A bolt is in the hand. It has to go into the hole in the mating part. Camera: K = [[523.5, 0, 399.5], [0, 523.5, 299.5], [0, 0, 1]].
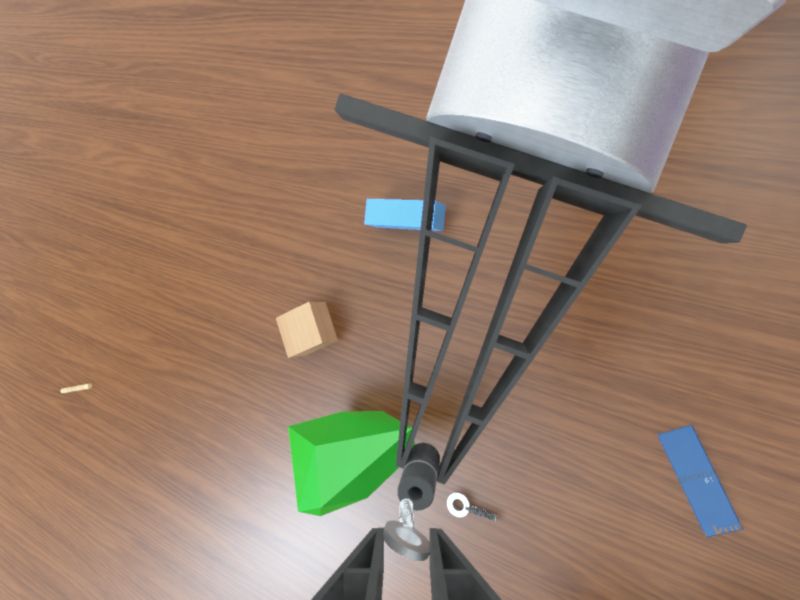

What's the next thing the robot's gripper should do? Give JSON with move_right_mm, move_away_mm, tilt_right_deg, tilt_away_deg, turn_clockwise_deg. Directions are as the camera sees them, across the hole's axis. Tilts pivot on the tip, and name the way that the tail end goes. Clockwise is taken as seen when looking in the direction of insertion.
{"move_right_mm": 1.8, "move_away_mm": 2.9, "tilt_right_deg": -6, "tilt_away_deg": 10, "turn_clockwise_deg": 0}
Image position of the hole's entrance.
(415, 494)
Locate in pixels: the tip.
(406, 505)
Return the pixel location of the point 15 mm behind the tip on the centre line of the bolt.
(406, 528)
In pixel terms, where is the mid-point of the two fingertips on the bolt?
(406, 547)
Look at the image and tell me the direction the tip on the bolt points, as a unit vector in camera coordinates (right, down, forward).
[0.01, -0.01, 1.00]
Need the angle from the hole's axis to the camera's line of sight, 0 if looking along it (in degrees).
30.1
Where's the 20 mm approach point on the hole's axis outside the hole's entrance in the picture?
(406, 531)
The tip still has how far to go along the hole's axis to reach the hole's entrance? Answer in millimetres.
12 mm
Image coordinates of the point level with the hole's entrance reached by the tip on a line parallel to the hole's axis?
(411, 484)
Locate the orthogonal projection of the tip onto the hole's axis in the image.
(410, 515)
